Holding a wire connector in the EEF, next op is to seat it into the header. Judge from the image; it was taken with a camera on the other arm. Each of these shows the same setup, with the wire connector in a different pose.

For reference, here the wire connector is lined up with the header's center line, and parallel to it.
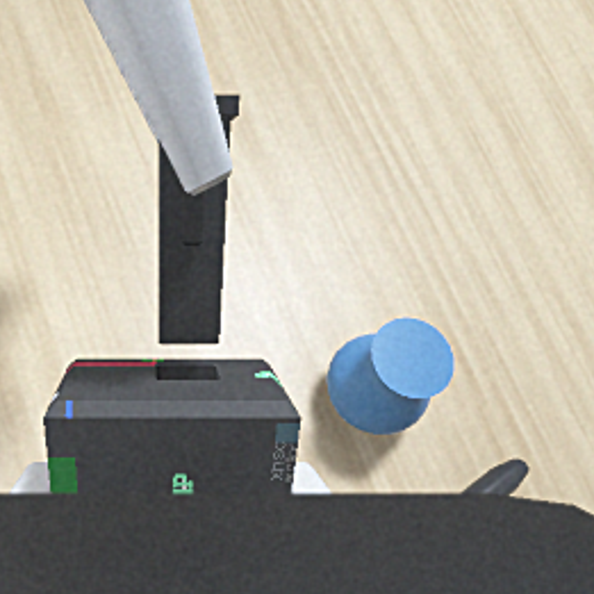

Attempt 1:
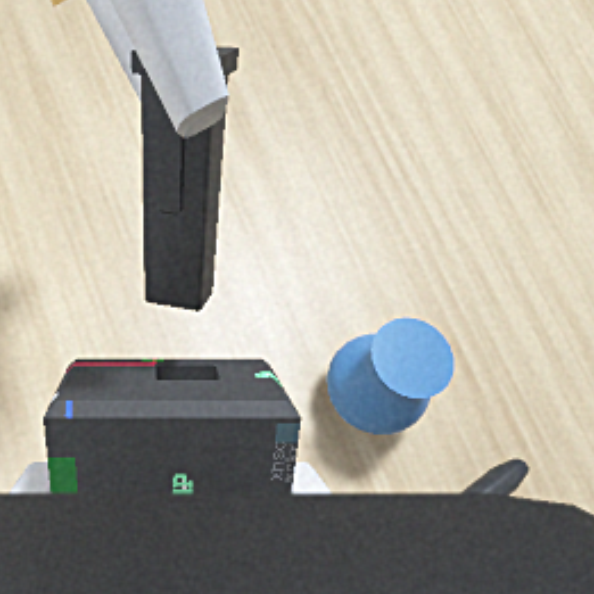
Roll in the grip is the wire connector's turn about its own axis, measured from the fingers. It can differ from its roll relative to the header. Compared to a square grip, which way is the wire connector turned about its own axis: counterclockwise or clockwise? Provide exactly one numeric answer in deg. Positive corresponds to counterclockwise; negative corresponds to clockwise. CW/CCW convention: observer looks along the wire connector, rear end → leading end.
-20.3

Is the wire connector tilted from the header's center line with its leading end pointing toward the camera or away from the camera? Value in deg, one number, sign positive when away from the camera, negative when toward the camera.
15.6

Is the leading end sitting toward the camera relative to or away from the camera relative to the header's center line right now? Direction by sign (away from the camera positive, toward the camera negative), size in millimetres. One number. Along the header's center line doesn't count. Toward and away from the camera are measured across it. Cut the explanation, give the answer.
3.6

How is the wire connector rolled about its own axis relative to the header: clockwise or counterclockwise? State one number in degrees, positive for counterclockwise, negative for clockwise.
-20.4
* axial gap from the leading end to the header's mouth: 9.9 mm

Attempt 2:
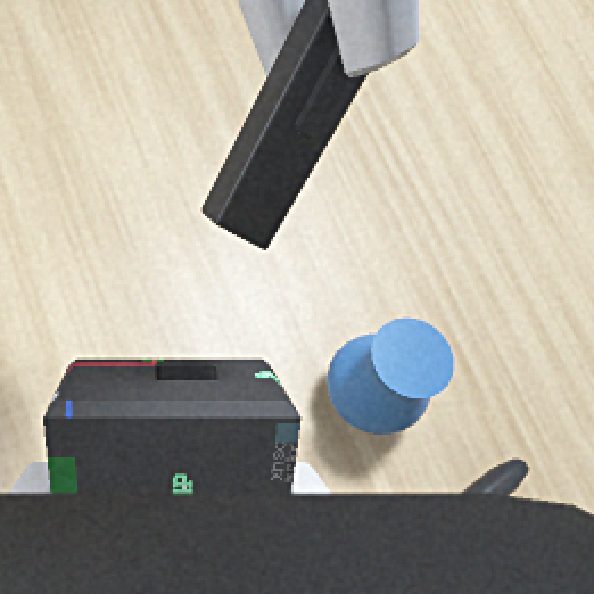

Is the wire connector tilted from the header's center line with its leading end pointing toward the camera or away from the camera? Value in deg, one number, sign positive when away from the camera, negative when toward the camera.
1.4

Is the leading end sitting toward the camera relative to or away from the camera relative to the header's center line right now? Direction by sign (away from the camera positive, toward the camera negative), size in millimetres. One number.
1.1

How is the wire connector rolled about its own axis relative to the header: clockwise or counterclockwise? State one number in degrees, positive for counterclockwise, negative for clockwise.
18.5
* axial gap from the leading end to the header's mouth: 18.8 mm

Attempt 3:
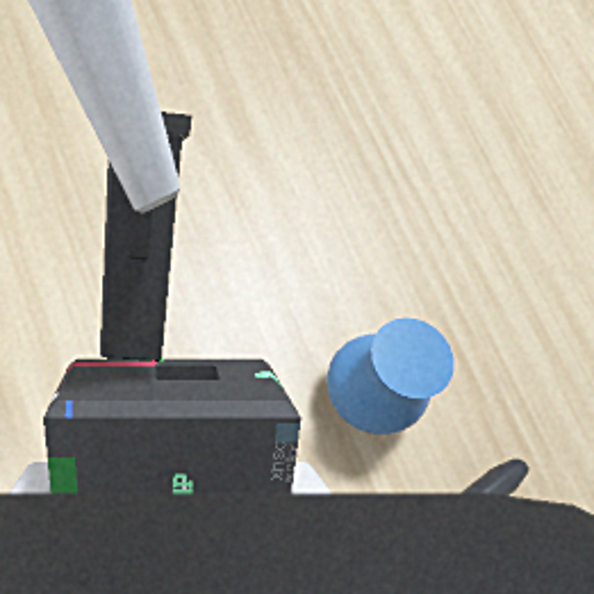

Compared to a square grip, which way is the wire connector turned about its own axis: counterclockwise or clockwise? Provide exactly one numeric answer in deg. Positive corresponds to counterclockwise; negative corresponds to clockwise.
-0.1

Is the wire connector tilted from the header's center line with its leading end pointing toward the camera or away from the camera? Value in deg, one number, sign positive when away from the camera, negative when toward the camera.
-1.6

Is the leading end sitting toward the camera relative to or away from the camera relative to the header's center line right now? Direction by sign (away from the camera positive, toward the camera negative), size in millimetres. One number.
-1.8

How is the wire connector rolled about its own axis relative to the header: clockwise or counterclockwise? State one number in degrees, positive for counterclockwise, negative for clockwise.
3.4
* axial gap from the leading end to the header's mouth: 3.3 mm

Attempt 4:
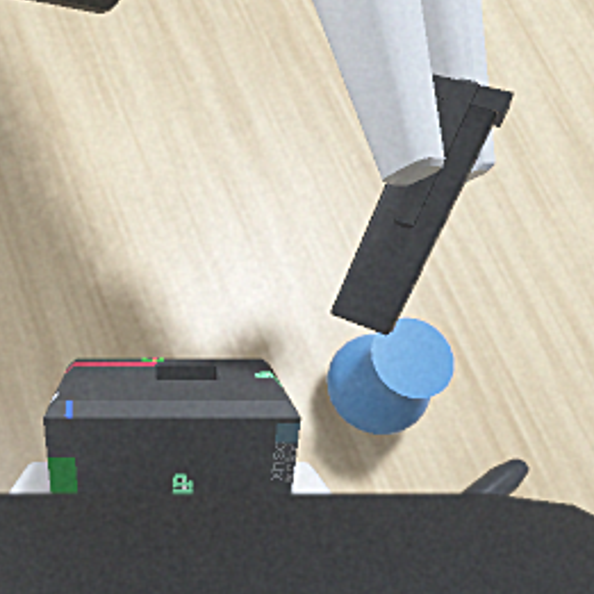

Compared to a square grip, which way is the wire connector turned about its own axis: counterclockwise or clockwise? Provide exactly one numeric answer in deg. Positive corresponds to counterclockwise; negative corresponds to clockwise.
17.3

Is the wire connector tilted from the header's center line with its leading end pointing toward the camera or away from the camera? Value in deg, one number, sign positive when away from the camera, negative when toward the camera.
-4.0

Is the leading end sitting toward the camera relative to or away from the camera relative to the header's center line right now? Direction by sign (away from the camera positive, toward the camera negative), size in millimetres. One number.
5.8

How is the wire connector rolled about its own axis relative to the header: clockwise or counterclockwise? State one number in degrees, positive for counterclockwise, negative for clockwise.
-28.1
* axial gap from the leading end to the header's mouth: 6.8 mm

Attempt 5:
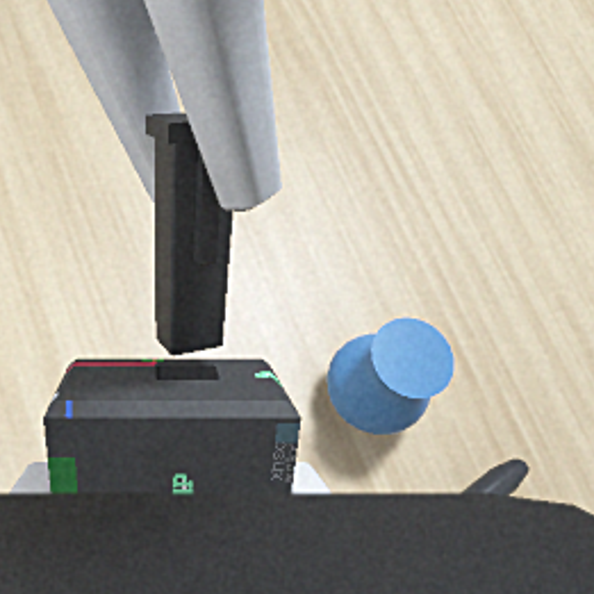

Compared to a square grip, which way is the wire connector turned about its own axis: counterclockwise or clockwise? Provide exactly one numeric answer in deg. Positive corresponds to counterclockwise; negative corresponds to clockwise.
-8.8

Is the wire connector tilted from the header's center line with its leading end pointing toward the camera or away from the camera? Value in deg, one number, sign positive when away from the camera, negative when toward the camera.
11.7

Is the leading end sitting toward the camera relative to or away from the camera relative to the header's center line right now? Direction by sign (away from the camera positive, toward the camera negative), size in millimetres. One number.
3.5

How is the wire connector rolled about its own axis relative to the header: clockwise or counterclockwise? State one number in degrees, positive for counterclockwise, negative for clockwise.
22.1
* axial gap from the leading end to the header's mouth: 3.4 mm
